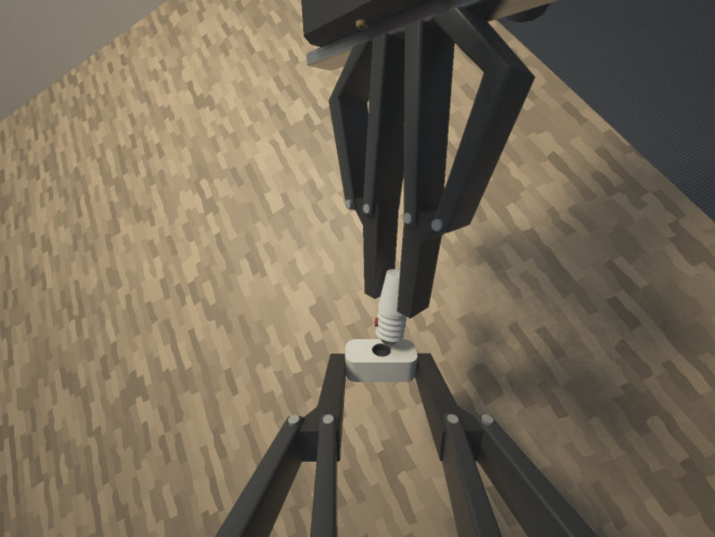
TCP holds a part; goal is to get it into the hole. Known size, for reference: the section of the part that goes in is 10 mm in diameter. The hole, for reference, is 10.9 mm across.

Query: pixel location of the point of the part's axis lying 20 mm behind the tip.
x=393, y=312

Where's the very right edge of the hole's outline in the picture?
x=390, y=350

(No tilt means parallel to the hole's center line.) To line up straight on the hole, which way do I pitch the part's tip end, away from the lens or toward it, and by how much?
Away from the lens, 7°

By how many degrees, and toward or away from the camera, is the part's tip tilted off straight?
7 degrees, toward the camera.

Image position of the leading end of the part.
x=388, y=340

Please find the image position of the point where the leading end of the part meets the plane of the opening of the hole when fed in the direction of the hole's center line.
x=388, y=347

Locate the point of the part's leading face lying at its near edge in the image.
x=388, y=345

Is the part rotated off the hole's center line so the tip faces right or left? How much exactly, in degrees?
left, 5°

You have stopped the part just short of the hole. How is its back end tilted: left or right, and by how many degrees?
Right, 5°

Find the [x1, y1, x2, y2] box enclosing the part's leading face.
[380, 336, 396, 345]

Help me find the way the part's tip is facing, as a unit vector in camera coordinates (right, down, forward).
[-0.10, 0.94, 0.32]

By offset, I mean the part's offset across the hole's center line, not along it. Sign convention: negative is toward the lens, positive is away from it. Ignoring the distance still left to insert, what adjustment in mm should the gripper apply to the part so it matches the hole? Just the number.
-3

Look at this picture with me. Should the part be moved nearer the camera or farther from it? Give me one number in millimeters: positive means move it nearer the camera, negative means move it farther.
+3 mm

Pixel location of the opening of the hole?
x=381, y=349

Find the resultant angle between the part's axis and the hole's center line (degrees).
9°
